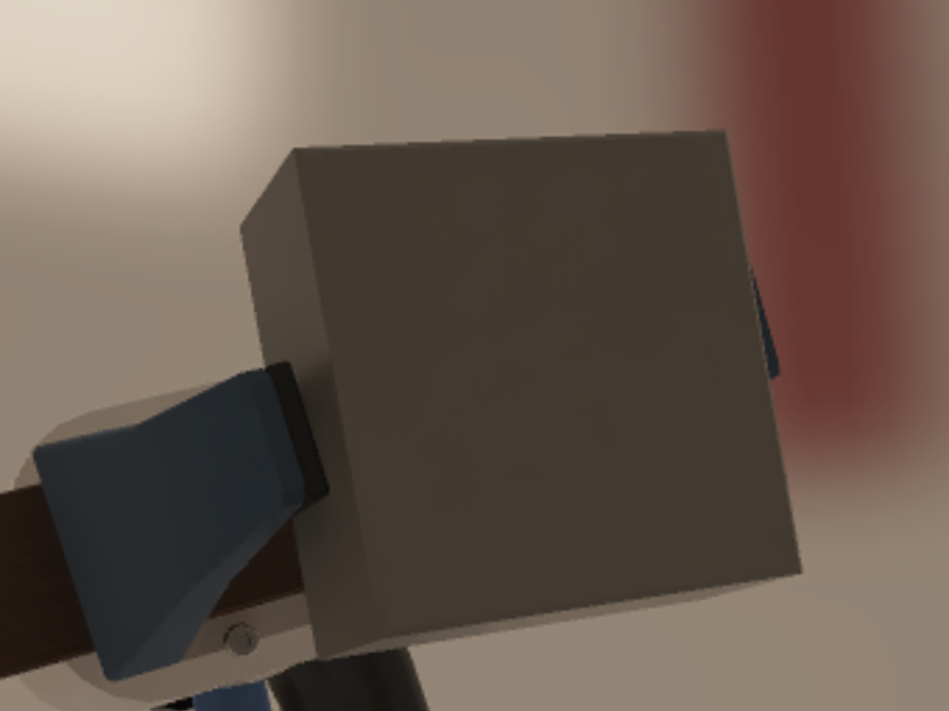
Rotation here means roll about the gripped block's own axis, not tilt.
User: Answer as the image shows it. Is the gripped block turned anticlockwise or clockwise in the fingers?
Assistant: Clockwise

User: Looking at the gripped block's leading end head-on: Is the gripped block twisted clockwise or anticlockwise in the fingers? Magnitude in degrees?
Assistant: Clockwise, 8 deg

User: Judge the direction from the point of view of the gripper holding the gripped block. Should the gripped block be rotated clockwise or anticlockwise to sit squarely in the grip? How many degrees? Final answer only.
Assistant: Clockwise, 8 deg

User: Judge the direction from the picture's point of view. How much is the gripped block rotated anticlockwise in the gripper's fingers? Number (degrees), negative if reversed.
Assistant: -8
